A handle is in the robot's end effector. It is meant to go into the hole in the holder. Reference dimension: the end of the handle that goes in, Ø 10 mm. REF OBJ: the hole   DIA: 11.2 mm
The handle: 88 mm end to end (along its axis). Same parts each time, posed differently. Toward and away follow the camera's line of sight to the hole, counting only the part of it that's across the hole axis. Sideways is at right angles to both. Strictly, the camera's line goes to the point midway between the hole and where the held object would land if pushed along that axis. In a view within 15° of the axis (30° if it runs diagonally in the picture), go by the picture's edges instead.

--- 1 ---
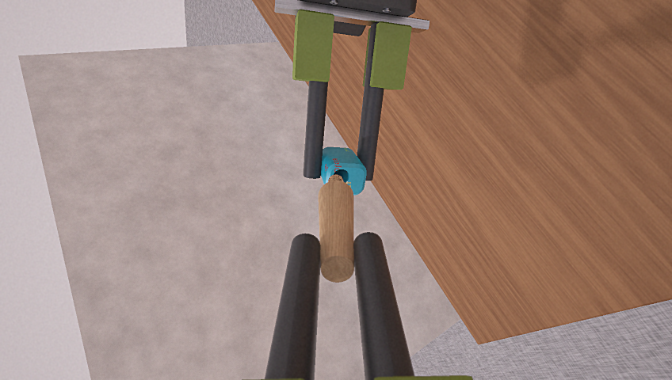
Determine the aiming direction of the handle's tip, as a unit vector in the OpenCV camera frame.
[-0.01, -0.42, 0.91]

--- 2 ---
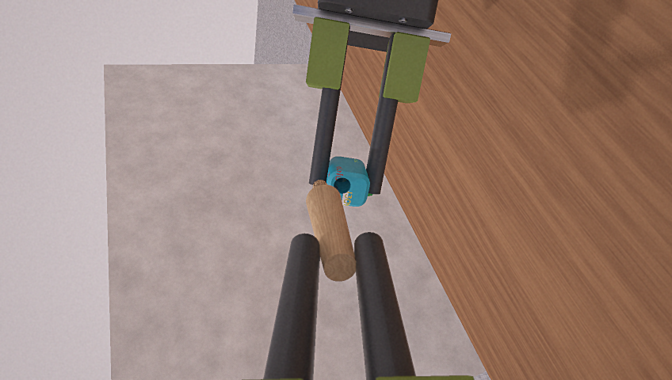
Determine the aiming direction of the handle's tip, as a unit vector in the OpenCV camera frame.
[-0.14, -0.38, 0.92]

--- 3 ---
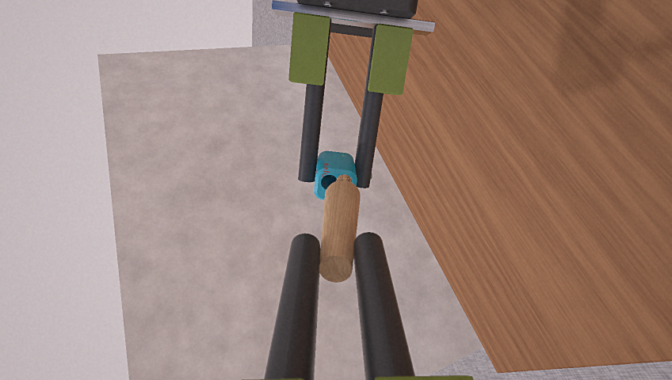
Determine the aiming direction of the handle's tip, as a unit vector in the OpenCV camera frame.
[0.06, -0.42, 0.90]

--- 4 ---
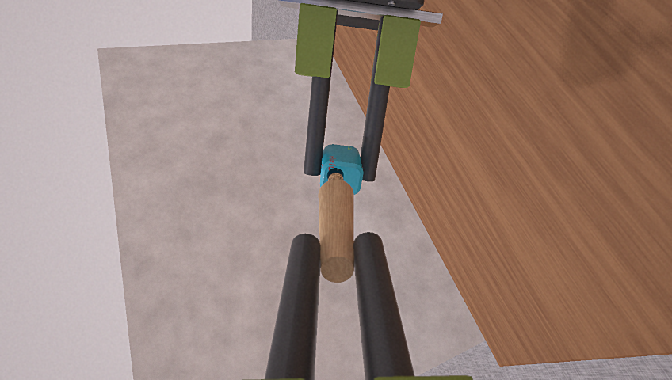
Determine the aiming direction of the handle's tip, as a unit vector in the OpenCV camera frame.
[-0.01, -0.44, 0.90]

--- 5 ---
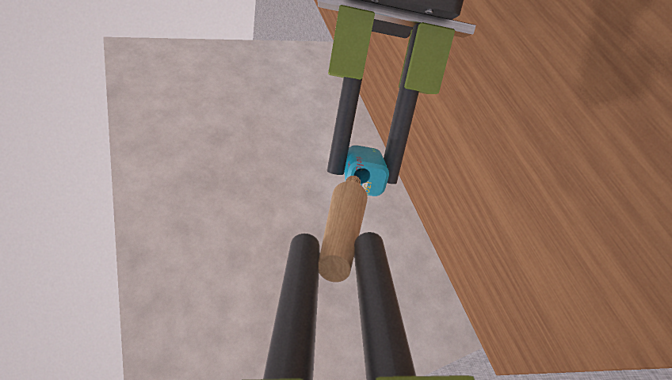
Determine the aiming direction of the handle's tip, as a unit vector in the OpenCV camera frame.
[0.13, -0.41, 0.90]

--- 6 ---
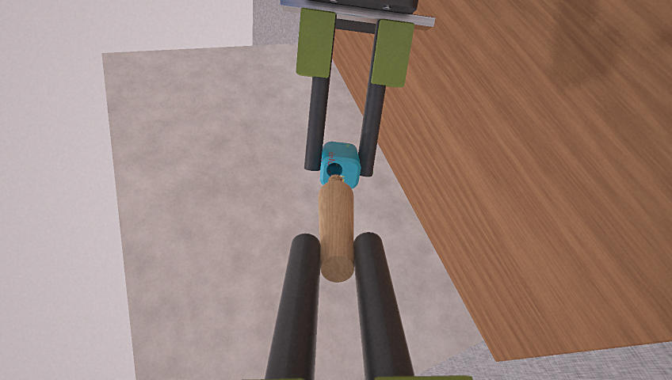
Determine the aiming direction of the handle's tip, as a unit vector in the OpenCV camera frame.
[-0.01, -0.42, 0.91]
